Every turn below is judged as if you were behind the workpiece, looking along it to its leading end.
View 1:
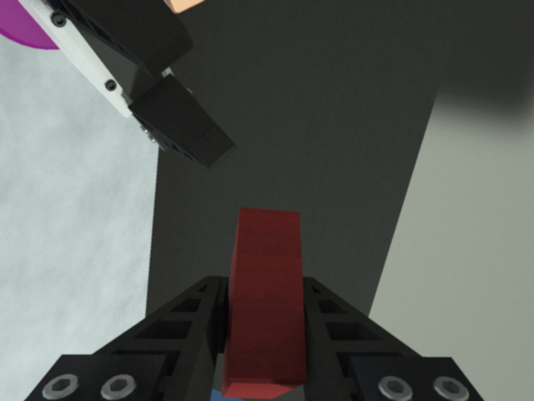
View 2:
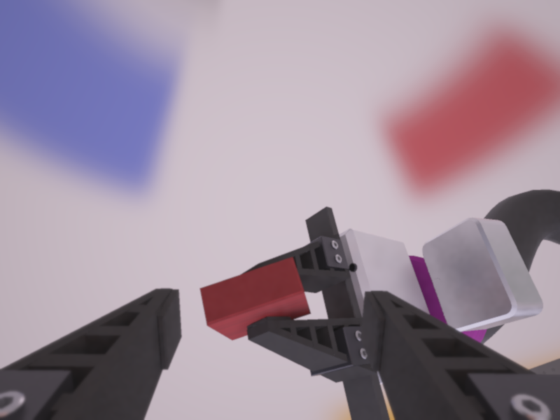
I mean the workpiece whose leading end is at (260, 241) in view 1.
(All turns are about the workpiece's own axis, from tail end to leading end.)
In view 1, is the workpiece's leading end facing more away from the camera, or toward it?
Away
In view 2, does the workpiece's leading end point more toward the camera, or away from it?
Toward
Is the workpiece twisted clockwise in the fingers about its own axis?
Yes
